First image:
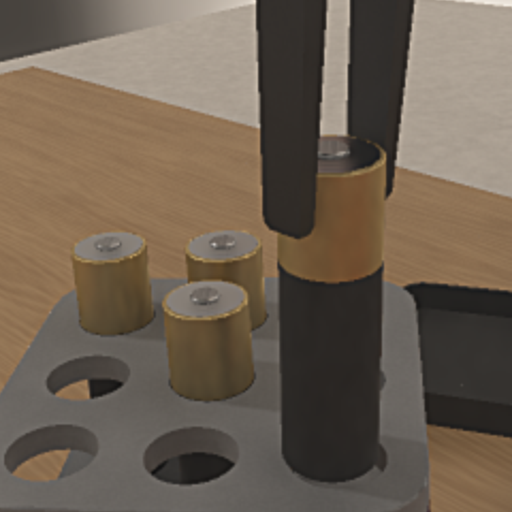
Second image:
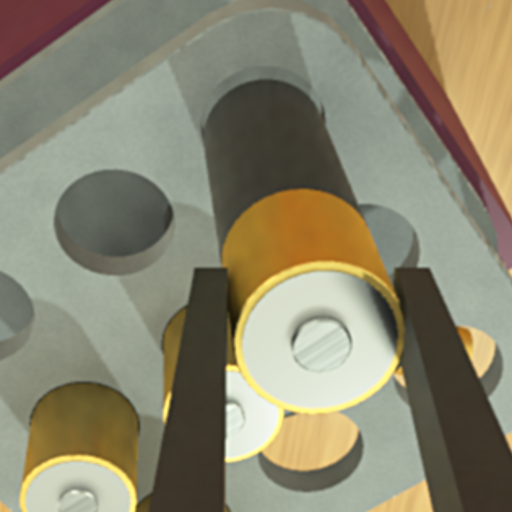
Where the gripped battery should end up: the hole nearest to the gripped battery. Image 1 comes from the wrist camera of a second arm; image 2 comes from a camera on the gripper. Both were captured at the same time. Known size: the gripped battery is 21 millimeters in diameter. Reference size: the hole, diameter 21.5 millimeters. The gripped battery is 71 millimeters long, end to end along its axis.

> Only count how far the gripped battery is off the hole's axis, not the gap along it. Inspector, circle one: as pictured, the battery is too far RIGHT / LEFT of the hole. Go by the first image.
Left
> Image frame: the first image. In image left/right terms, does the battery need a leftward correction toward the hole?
No
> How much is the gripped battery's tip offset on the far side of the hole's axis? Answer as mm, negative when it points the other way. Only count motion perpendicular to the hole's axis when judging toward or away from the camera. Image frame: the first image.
1.1
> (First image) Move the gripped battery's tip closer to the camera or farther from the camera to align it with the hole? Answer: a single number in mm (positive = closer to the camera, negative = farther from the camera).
1.1
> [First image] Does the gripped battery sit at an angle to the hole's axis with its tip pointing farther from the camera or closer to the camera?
farther
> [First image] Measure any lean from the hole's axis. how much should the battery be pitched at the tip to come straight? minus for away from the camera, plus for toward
+3°
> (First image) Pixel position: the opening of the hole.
(337, 457)
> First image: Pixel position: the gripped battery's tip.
(329, 451)
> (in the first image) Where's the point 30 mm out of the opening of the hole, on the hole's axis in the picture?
(331, 334)
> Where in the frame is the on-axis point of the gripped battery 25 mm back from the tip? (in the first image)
(330, 353)
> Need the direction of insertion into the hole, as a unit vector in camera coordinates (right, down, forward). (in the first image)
[0.08, 0.94, 0.33]
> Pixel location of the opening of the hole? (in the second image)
(263, 125)
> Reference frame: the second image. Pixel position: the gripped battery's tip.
(264, 137)
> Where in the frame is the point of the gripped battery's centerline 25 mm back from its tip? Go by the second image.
(279, 194)
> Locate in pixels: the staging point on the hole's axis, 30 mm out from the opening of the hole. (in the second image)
(277, 206)
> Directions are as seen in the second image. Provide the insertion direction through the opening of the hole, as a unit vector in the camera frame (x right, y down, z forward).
[-0.05, -0.50, 0.86]
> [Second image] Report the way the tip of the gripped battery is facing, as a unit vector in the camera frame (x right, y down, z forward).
[-0.08, -0.44, 0.89]
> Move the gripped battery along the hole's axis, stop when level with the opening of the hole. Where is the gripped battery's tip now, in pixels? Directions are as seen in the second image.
(263, 135)
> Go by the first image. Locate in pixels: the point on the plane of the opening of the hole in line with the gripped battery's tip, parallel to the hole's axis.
(330, 455)
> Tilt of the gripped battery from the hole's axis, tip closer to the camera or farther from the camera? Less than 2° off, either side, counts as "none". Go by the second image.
farther
